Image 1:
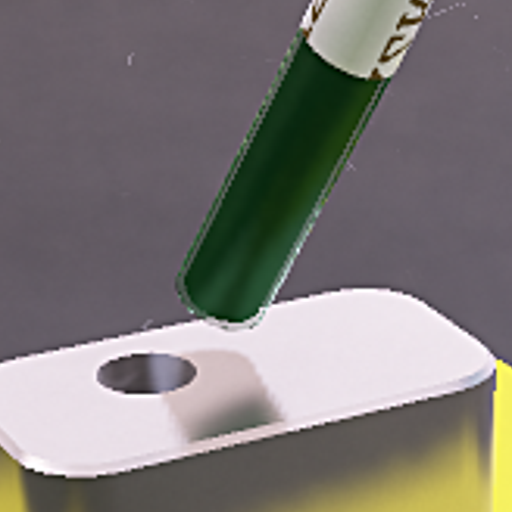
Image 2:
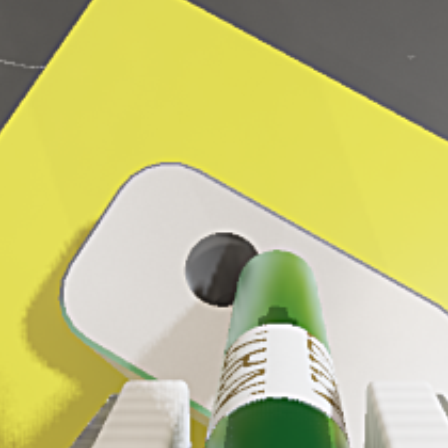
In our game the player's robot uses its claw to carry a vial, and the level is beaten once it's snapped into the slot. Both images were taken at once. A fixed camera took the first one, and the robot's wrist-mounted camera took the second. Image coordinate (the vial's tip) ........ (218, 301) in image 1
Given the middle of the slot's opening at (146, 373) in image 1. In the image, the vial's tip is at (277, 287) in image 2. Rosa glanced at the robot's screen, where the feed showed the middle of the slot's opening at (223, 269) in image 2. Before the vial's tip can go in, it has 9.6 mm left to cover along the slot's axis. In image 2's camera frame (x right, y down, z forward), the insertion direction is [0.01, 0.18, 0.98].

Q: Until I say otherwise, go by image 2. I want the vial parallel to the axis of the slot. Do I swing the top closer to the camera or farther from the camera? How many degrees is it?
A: 28 degrees farther
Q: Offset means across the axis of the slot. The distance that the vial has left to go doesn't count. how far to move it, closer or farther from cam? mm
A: farther, 8.3 mm
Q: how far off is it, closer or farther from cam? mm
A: closer, 8.3 mm
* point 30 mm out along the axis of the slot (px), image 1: (134, 190)
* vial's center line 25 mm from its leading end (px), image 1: (279, 180)
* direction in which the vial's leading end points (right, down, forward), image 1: [-0.45, 0.64, 0.62]
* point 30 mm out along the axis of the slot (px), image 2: (208, 216)
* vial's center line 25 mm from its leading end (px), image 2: (277, 324)
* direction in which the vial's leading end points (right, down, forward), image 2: [0.00, -0.32, 0.95]
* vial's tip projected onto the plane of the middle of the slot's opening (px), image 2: (278, 300)
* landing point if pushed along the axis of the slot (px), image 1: (220, 357)
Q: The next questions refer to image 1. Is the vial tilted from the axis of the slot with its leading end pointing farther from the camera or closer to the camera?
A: farther
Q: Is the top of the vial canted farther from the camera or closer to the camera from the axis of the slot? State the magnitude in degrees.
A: 17 degrees closer
